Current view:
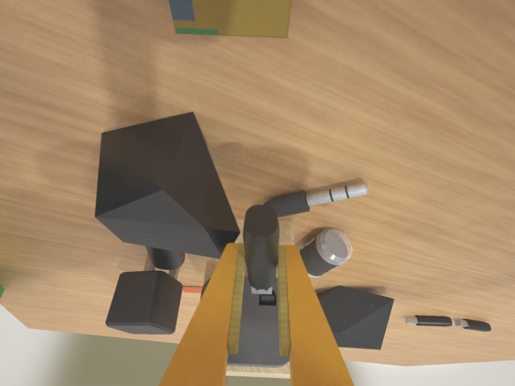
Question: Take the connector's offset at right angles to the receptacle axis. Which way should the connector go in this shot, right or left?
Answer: It should go right.
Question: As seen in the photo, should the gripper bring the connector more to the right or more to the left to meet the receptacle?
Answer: It should bring it more to the right.
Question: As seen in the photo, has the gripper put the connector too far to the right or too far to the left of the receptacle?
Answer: It has put it too far to the left.
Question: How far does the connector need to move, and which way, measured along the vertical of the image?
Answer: 1.6 mm toward the top
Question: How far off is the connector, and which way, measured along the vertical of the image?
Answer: 1.6 mm toward the bottom
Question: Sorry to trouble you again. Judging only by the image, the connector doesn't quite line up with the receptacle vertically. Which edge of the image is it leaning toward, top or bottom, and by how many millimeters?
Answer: Bottom, 1.6 mm
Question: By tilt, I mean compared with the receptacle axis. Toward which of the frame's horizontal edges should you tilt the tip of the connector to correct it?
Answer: Toward the top edge
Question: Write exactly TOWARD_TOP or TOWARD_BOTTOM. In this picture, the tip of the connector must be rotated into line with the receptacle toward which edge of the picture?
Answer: TOWARD_TOP
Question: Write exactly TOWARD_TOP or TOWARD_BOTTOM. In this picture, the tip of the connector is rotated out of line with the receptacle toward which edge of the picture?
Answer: TOWARD_BOTTOM
